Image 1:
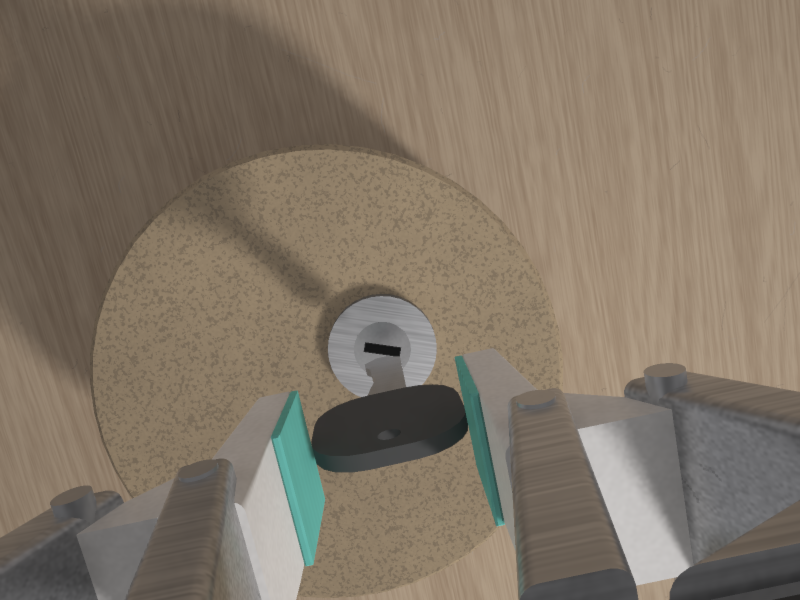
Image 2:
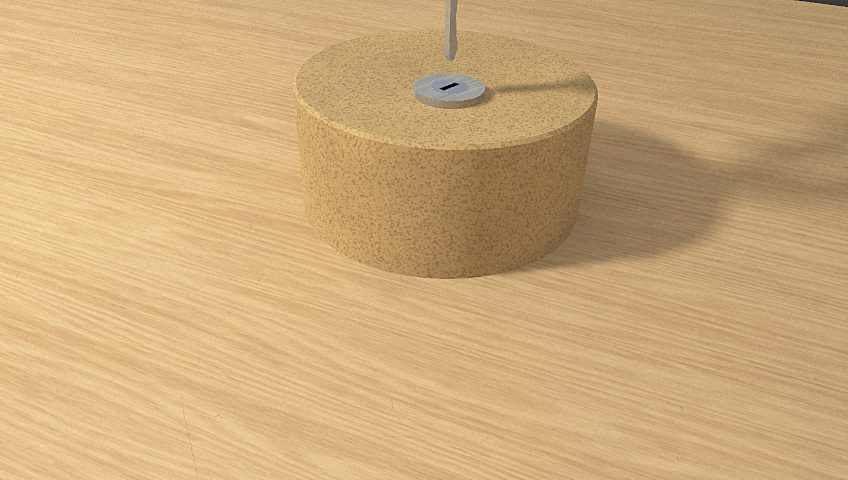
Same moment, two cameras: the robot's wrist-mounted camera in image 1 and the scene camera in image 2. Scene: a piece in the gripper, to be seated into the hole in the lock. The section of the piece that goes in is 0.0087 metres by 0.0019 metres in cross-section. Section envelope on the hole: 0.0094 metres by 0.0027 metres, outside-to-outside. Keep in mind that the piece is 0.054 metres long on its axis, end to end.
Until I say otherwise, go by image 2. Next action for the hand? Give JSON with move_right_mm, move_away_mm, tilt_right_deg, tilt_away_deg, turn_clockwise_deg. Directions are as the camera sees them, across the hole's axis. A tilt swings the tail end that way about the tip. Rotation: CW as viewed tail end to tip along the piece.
{"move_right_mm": -0.1, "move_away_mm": 0.1, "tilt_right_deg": 1, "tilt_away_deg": 1, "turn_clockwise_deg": 21}
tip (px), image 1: (382, 360)
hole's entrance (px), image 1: (382, 349)
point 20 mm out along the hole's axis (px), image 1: (382, 372)
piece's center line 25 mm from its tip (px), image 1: (386, 395)
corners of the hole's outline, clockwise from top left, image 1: (365, 342), (401, 347), (399, 357), (363, 351)
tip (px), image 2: (450, 59)
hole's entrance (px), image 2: (449, 86)
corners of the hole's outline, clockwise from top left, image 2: (438, 88), (455, 82), (460, 84), (443, 90)
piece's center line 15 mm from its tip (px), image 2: (451, 20)
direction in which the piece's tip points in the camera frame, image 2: [-0.01, 0.80, 0.60]
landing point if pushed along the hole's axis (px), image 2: (449, 86)
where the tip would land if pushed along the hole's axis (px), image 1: (382, 349)
